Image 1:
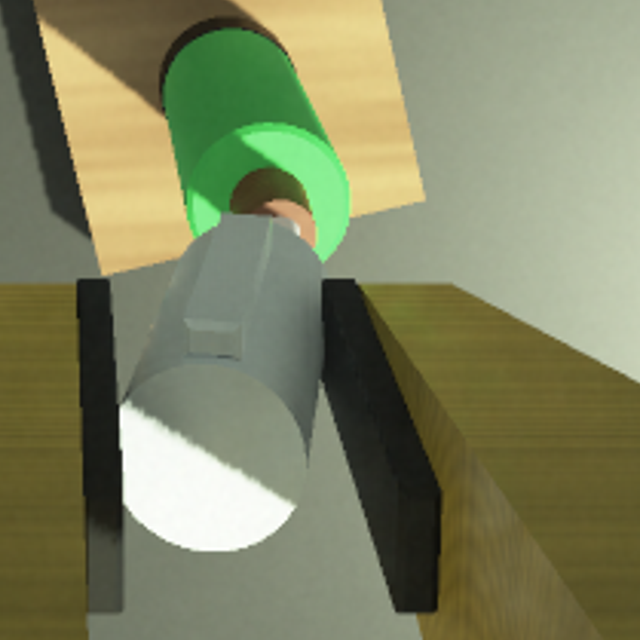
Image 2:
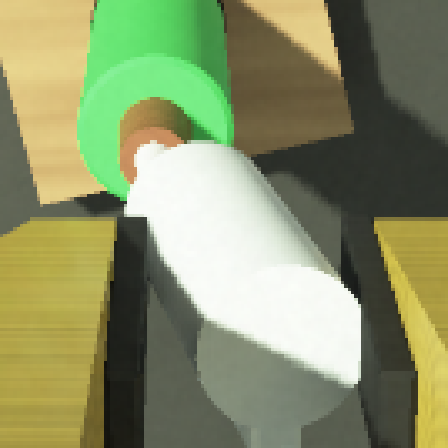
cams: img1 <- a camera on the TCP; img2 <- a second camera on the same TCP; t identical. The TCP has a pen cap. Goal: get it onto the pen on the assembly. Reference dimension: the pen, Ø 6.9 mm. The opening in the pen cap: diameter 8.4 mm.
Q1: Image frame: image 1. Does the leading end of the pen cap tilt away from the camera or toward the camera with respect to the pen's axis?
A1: away
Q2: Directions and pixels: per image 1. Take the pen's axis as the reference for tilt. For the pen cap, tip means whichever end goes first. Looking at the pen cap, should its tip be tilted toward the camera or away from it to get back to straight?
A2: toward
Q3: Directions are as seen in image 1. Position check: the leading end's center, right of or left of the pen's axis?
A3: left
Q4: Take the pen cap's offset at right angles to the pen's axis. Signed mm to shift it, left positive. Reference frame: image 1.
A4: -3.5 mm
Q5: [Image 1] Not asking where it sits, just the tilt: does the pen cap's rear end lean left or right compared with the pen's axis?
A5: left
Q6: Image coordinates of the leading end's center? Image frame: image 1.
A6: [251, 294]
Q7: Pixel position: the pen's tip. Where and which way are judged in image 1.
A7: [287, 259]
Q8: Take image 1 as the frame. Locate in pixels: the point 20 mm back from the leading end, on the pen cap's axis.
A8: [224, 393]
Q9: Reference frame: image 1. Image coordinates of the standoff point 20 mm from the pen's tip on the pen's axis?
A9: [319, 348]
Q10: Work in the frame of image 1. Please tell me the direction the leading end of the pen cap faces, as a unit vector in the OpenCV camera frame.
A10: [0.18, -0.16, 0.97]
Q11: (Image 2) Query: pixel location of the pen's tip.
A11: [153, 181]
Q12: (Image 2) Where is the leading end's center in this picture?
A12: [197, 211]
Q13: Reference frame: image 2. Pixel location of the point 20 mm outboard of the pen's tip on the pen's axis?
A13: [151, 259]
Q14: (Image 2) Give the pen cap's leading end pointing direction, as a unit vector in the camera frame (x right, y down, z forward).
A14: [-0.18, -0.27, 0.94]
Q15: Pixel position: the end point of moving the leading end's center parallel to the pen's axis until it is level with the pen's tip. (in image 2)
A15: [196, 180]
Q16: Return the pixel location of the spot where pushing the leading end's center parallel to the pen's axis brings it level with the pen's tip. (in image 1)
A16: [242, 259]
